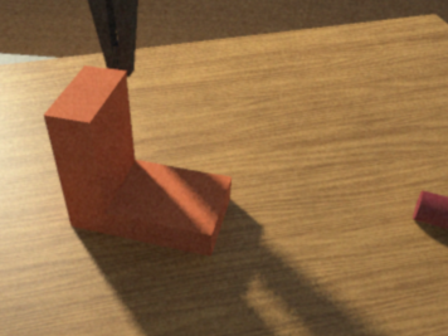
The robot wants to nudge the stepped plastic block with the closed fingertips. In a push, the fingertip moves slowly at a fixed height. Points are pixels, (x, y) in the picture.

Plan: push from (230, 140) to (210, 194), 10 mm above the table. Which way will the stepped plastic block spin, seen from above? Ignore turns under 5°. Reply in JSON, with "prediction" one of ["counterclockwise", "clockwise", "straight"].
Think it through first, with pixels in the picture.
In the picture, it goes mostly down.
The center of mass is at (124, 172). Projected to the push's height, it's at (127, 193).
The push's line passes right of the center of mass.
Pushing down, right of the center of mass, turns it clockwise.
Answer: {"prediction": "clockwise"}
